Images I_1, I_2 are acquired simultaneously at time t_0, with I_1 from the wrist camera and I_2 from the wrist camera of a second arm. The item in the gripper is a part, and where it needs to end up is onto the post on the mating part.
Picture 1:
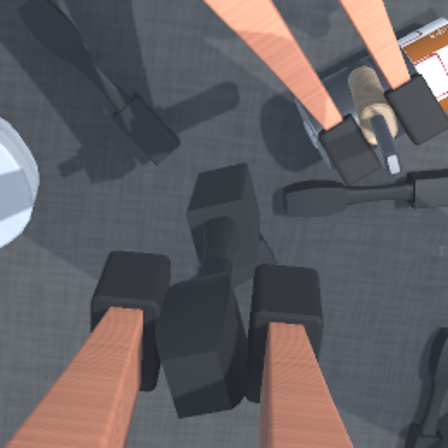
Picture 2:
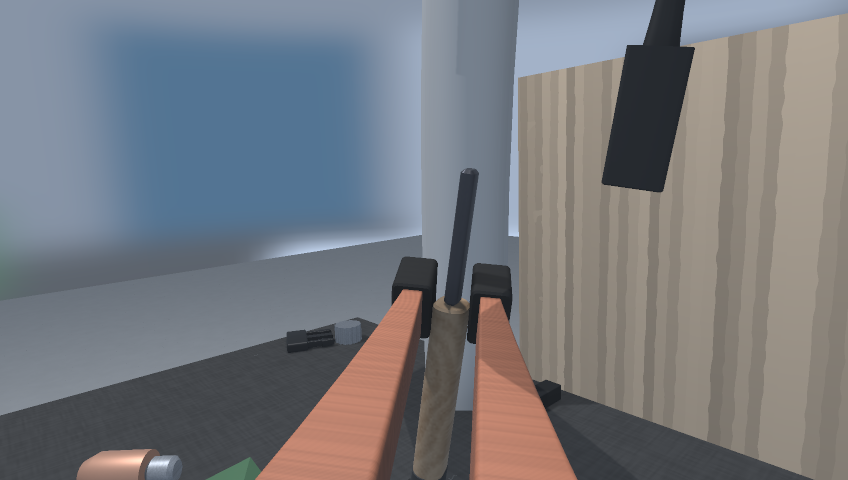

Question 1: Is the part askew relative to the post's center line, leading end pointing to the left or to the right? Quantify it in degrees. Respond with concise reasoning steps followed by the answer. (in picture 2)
Leading end at [632, 184]
30 mm back along its center line: [666, 19]
If it were straight, that would be at [670, 20]
The difference has a component of 4.2 px to the left
At about 5.95 px/mm, that's 4.2 / 5.95 = 0.7 mm
Its tail end leans asin(0.7 / 30) = 1° that way, so its leading end points to the right
Final answer: 1° right
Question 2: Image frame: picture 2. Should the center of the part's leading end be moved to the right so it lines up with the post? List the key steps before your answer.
Leading end at [632, 184], post at [470, 169]
Gap along the axis ≈ 2.5 mm
Pushed straight on, it lands at [629, 197]
Its miss has a component of 161.3 px to the right
Scale that way ≈ 4.81 px/mm
Offset = 161.3 / 4.81 = 33.5 mm
Final answer: no
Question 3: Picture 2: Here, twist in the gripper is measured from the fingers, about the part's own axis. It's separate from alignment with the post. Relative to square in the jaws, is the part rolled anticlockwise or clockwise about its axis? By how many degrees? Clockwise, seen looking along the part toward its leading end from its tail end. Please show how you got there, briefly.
Across its leading end, its midline runs from [604, 180] to [662, 189]
Square in the fingers, that would run from [606, 180] to [661, 189]
So it's rolled about 19° anticlockwise
Final answer: 19° anticlockwise
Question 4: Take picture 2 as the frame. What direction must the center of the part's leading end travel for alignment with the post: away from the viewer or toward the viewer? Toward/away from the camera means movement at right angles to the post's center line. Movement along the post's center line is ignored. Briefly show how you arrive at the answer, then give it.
Picture 2: leading end at [632, 184], post at [470, 169]
Picture 1: leading end at [229, 195], post at [393, 164]
Let g be the gap along the axis, d the offset away from picture 2's camera, and s the offset to the right in picture 2
s ≈ 33.6 mm
In picture 2 it looks 0.9 mm out along the axis: 0.99 g + 0.12 d - 0.02 s = 0.9
In picture 1 it looks -5.8 mm out along the axis: 0.31 g + 0.95 d + 0.03 s = -5.8
Solving: g = 2.6 mm, d = -8.0 mm
Final answer: away
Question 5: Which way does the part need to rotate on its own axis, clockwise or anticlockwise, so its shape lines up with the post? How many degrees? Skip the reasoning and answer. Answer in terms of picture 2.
3° anticlockwise
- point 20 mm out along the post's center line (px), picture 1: [405, 196]
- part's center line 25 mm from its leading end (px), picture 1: [222, 238]
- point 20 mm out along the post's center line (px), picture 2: [482, 77]
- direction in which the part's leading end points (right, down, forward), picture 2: [-0.09, 0.96, 0.28]
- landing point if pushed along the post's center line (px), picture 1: [230, 191]
